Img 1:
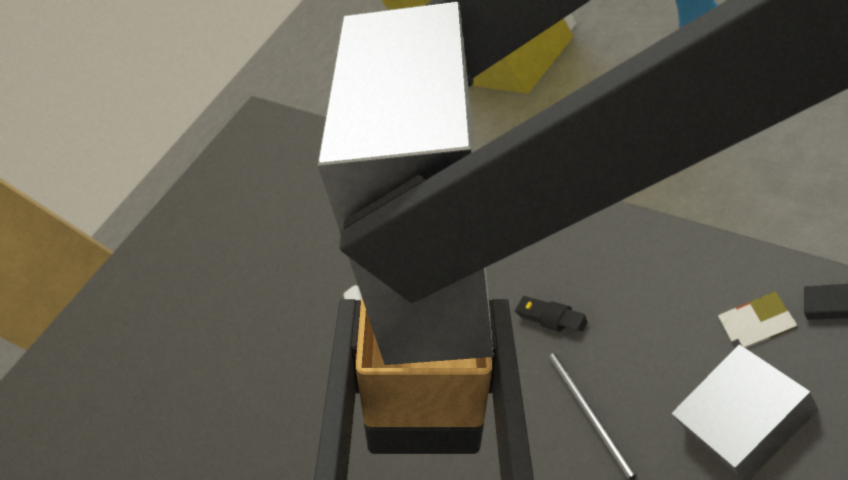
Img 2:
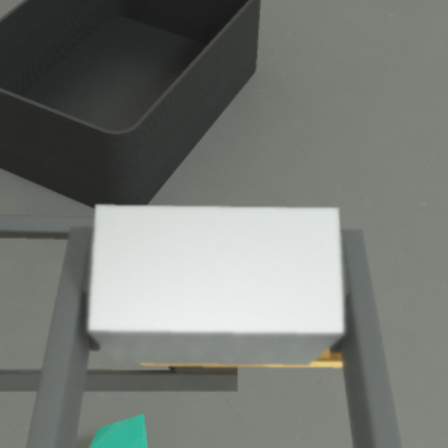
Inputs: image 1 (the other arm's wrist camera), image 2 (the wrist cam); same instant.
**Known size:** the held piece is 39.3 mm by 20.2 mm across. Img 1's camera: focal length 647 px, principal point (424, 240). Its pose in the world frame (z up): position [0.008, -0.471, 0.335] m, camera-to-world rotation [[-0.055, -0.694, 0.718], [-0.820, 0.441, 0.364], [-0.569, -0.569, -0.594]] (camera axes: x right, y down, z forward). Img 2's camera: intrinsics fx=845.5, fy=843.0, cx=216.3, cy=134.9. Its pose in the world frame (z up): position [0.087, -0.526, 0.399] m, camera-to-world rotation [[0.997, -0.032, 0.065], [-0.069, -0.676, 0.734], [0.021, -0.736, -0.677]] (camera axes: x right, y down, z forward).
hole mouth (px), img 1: (424, 281)
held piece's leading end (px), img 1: (437, 279)
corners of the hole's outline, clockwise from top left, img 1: (373, 211), (474, 211), (486, 368), (361, 368)
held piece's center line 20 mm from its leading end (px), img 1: (424, 210)
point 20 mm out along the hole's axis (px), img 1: (424, 217)
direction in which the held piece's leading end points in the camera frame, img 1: [0.14, 0.68, 0.72]
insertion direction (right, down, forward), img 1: [0.00, 0.68, 0.73]
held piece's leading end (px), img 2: (214, 315)
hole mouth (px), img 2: (242, 303)
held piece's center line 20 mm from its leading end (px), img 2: (215, 299)
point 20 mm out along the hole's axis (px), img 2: (245, 300)
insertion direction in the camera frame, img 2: [0.00, 0.22, 0.98]
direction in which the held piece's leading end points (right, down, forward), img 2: [-0.01, 0.35, 0.94]
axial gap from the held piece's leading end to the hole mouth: 8 mm
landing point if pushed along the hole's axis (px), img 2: (214, 315)
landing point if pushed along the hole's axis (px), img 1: (436, 304)
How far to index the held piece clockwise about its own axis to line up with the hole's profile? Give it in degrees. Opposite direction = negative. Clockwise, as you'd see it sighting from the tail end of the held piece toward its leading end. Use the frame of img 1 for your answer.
0
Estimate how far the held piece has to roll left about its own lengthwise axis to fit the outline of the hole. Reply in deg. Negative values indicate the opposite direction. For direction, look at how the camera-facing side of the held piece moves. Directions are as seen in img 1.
0
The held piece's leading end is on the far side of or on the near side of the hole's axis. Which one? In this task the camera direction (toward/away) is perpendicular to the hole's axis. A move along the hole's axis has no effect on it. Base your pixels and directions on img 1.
near side
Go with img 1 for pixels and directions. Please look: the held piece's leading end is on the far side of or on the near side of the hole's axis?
near side
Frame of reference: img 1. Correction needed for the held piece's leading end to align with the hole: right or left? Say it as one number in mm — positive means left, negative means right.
3
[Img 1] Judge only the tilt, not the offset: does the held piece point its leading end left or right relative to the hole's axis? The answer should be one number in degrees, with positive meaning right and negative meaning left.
8
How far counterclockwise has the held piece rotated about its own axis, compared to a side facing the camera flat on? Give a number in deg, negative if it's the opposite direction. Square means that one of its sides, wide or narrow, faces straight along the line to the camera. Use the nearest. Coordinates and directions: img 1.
-8
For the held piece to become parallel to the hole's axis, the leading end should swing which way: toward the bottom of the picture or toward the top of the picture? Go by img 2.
up
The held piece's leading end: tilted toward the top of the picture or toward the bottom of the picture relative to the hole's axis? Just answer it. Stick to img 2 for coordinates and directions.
down
